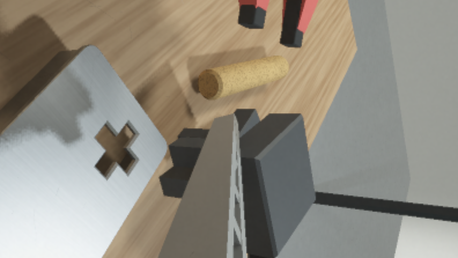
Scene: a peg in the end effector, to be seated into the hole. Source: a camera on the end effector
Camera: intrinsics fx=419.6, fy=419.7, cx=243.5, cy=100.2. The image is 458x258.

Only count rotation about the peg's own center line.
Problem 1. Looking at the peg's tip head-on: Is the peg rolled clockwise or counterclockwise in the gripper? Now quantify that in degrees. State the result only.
counterclockwise, 11 degrees
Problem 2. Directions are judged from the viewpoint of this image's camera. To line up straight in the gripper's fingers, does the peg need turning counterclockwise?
yes
